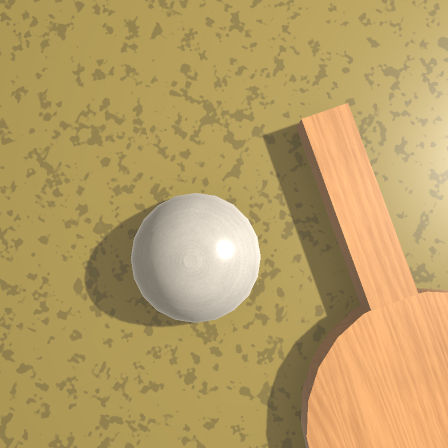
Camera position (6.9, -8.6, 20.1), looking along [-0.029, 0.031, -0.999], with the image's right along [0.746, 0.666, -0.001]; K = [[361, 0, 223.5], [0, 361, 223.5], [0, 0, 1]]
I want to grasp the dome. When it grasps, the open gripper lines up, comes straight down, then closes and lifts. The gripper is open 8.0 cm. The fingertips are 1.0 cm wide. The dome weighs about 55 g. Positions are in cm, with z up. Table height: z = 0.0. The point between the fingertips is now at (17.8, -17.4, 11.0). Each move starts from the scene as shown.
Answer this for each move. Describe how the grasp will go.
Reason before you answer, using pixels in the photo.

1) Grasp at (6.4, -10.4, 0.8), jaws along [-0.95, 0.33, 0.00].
Open fingertips: (159, 192) and (232, 323)
Their height above the table: 0.8 cm
Way in: clear.
The fingers overlap it by 2.8 cm from their tips.
Width at the pads: 6.8 cm
Once gripped, the pads press on it about 15° from head-on.
Weight: about 55 g
Center of mass: (194, 258), 0.1 cm horizontally from the middle of where it's gripped
The pads can hold that.
Answer: It's held firmly, and lifts cleanly.

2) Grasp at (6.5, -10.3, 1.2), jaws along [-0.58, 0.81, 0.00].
Open fingertips: (190, 336) and (206, 183)
Their height above the table: 1.2 cm
Way in: clear.
The fingers overlap it by 2.3 cm from their tips.
Width at the pads: 6.5 cm
Once gripped, the pads press on it about 20° from head-on.
Weight: about 55 g
Center of mass: (194, 258), 0.2 cm horizontally from the middle of where it's gripped
The pads can hold that.
Answer: It's held firmly, and lifts cleanly.
